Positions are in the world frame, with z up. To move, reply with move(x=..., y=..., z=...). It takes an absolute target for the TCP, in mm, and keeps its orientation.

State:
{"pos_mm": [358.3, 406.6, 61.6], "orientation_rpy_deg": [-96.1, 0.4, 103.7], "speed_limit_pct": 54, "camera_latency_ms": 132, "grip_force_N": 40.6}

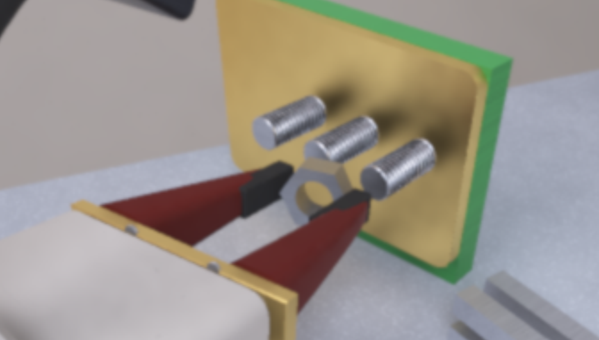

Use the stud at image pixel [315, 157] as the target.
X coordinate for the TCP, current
358.3
